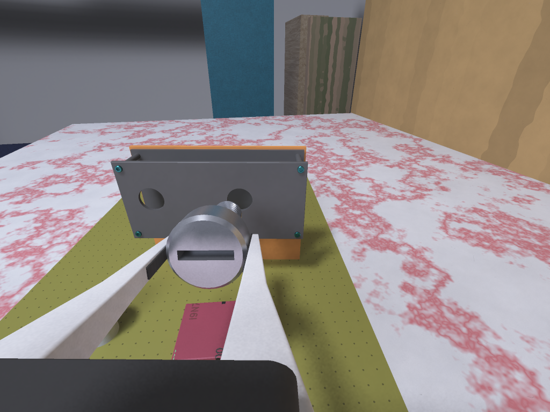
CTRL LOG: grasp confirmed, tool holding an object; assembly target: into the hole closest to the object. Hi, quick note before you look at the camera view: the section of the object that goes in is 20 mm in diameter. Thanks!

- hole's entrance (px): (239, 200)
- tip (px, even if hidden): (228, 214)
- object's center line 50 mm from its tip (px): (212, 243)
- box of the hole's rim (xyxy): [227, 188, 252, 210]
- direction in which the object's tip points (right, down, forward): [-0.01, -0.27, 0.96]
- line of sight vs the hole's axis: 29°
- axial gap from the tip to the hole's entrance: 3.92 cm
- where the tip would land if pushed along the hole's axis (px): (235, 189)

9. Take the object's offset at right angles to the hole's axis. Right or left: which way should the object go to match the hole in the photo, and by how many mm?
Right, 5.6 mm

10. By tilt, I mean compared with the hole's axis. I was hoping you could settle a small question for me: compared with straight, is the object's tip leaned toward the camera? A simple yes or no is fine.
No

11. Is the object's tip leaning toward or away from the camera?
It's leaning away from the camera.

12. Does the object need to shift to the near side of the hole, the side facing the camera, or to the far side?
far
